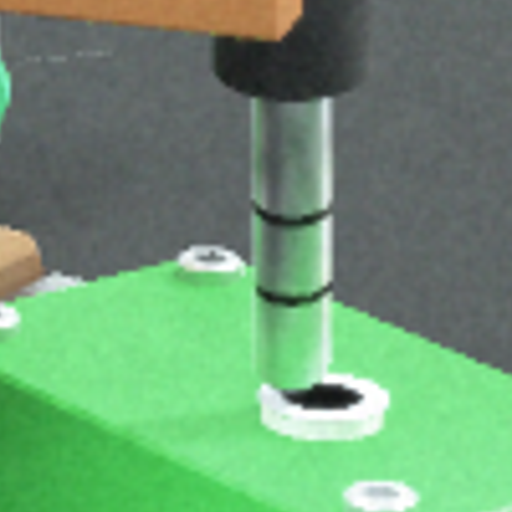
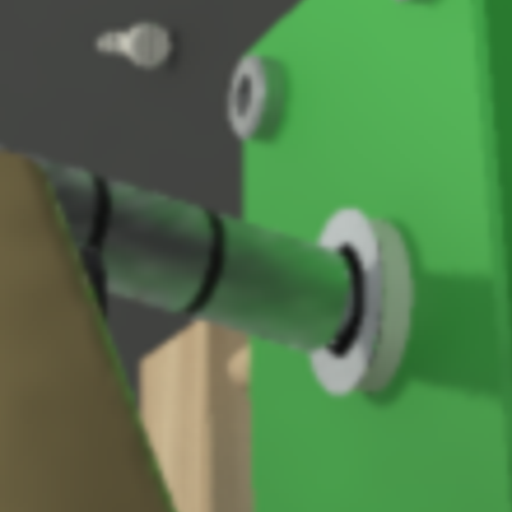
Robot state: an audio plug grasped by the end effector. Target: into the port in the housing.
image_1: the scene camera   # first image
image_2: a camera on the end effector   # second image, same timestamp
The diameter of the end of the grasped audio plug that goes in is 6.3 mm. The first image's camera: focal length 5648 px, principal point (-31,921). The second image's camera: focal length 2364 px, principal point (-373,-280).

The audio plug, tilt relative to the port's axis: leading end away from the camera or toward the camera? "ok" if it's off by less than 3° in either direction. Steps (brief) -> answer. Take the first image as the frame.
If it were straight, the audio plug would be seen about 70° from end-on
It's seen about 60° from end-on
Its tail end leans 70 - 60 = 10° toward the camera, so its leading end points away from the camera
Answer: Away

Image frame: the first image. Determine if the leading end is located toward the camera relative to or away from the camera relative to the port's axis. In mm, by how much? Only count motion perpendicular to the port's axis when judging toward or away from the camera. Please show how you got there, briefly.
The first image: leading end at (291,379), port at (322,397)
The second image: leading end at (333,305), port at (343,300)
Let g be the gap along the axis, d the offset away from the first image's camera, and s the offset to the right in the first image
s ≈ -2.8 mm
In the first image it looks 1.3 mm out along the axis: 0.94 g + 0.35 d = 1.3
In the second image it looks 0.3 mm across the axis (down is positive): 0.91 d - 0.41 s = 0.3
Solving: g = 1.7 mm, d = -0.9 mm
Answer: Toward, 0.9 mm

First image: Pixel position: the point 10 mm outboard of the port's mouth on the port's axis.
(329,286)

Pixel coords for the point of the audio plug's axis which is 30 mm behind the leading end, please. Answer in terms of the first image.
(293,64)

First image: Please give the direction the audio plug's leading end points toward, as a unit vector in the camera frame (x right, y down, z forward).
[0.03, 0.81, 0.58]

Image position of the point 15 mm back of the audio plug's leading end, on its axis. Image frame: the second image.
(108,235)

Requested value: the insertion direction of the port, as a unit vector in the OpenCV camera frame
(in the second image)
[0.98, 0.16, 0.07]

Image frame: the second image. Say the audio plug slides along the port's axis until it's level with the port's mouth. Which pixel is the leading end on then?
(361,309)

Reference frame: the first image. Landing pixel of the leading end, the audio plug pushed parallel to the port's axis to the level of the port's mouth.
(290,398)
